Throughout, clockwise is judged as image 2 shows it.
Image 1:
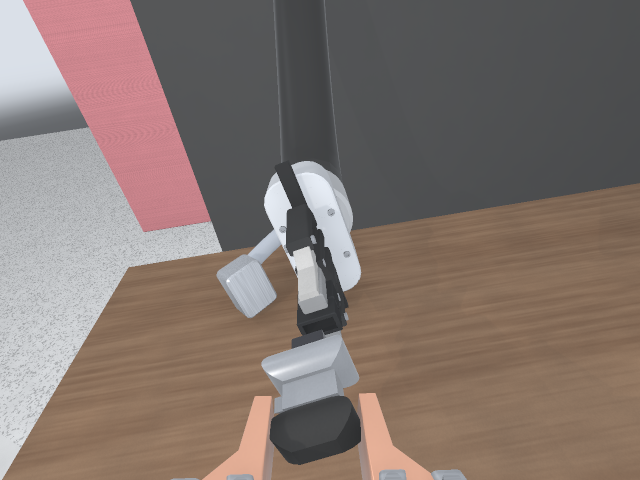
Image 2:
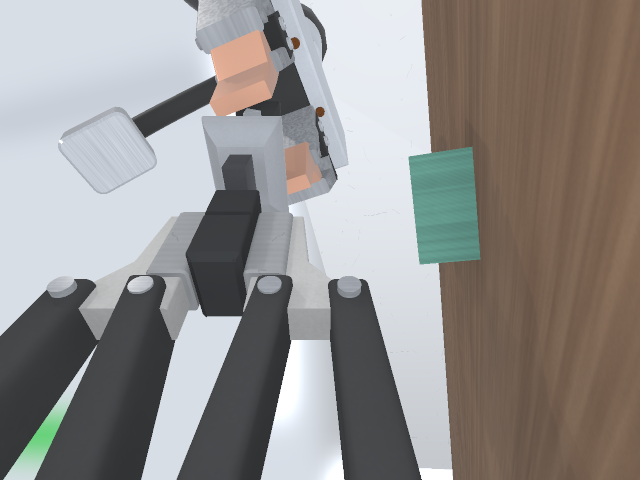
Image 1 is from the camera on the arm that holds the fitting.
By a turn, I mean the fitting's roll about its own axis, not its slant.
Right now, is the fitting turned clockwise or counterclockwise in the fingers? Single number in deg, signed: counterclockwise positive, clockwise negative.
-19
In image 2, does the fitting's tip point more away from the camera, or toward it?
toward
